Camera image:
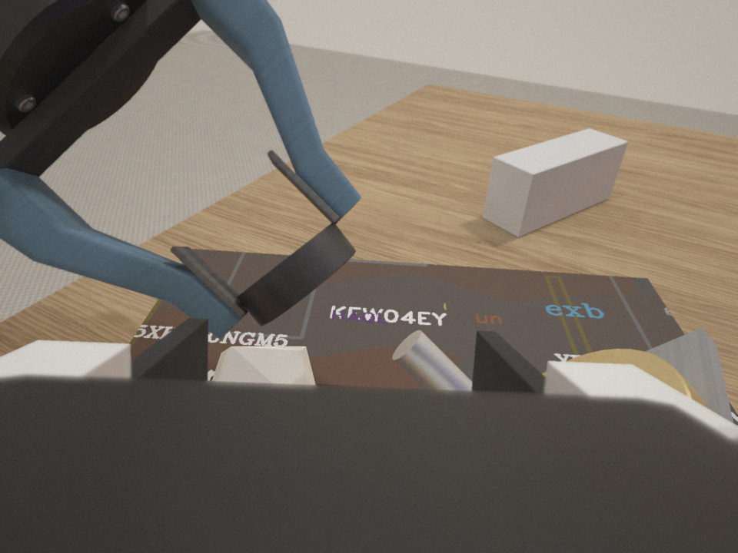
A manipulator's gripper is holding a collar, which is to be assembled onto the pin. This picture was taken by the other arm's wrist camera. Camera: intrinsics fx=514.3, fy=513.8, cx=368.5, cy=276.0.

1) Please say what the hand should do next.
Tilt the collar's tail end 7° down in the image, pivoting on its leading end. Shift the collar 9 mm up in the image and 4 mm away from the camera. Then slide it straight on.
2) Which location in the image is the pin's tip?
(406, 344)
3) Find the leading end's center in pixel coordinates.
(308, 287)
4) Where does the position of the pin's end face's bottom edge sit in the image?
(392, 359)
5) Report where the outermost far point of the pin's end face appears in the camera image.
(402, 341)
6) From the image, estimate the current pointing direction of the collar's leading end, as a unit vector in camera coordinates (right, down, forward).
[0.61, 0.78, 0.13]
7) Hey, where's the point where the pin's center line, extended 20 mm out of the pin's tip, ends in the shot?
(362, 301)
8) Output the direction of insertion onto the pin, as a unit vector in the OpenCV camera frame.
[0.70, 0.70, 0.12]
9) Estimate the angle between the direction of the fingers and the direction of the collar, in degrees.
7
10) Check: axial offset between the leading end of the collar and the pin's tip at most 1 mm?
No
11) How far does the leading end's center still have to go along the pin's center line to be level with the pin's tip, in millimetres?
35 mm
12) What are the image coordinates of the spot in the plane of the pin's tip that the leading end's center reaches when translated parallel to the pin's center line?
(390, 367)
